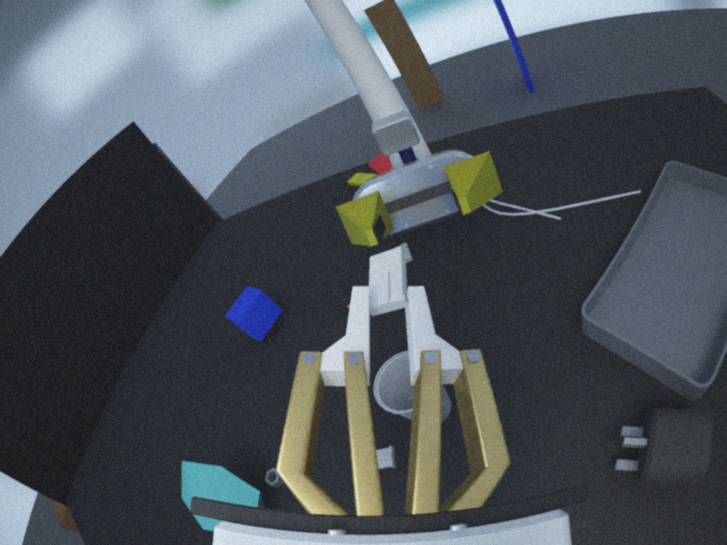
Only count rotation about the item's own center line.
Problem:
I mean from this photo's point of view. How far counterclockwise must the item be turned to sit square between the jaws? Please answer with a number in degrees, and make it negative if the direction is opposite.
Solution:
-29.4
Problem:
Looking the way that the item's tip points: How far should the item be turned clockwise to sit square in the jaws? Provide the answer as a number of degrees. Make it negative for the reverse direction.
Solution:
29.4
